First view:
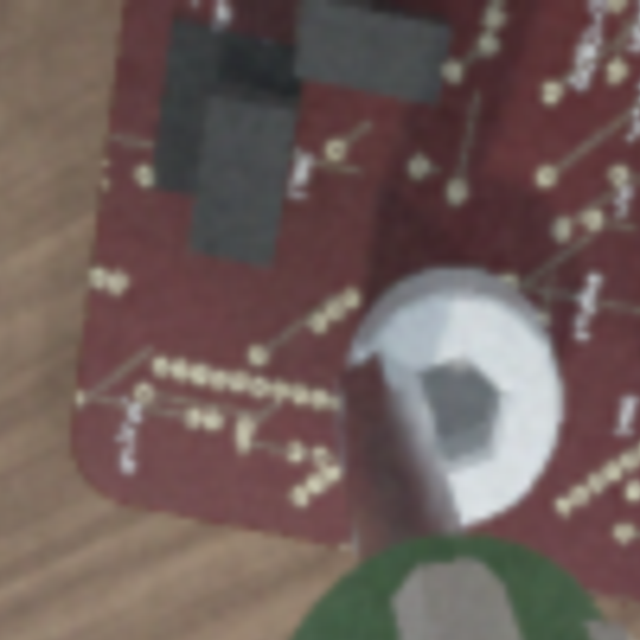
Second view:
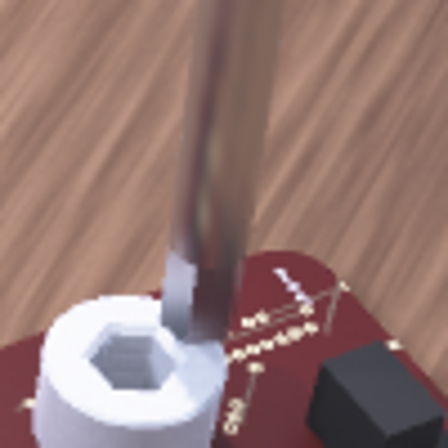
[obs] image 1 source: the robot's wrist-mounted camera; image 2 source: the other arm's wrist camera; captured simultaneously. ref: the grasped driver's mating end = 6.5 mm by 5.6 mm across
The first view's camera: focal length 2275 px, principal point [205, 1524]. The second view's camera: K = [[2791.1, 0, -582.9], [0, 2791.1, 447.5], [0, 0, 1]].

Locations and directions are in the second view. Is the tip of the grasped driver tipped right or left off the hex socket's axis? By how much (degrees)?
right, 3°
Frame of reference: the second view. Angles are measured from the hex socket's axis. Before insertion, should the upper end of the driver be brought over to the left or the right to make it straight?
right
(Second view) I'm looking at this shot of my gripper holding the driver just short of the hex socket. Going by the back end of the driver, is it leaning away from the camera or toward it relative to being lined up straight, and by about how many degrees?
Toward the camera, 2°
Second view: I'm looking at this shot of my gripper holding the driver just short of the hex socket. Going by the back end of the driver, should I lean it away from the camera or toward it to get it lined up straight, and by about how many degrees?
Away from the camera, 2°
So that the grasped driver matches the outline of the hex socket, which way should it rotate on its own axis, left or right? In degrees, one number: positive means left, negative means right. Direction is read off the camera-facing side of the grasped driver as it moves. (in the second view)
10
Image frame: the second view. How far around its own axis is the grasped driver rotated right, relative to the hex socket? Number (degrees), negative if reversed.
10
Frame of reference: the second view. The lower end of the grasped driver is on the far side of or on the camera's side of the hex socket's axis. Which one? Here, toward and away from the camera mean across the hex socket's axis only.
far side
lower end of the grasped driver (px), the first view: [376, 399]
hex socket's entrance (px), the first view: [451, 413]
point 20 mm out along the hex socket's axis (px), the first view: [460, 490]
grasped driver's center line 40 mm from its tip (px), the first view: [418, 586]
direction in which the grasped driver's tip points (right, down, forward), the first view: [0.00, -0.64, 0.77]
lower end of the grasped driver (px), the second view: [197, 322]
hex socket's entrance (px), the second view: [135, 357]
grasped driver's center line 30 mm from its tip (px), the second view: [234, 56]
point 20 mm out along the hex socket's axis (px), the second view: [168, 185]
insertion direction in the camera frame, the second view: [0.06, 0.65, 0.76]
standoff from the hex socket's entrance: 0.21 cm
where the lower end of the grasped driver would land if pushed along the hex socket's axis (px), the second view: [193, 339]
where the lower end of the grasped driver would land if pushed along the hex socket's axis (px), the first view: [376, 391]
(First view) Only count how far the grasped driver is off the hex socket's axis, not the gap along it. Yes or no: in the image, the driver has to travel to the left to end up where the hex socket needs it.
No
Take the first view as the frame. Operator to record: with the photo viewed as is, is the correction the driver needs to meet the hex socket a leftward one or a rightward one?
Rightward
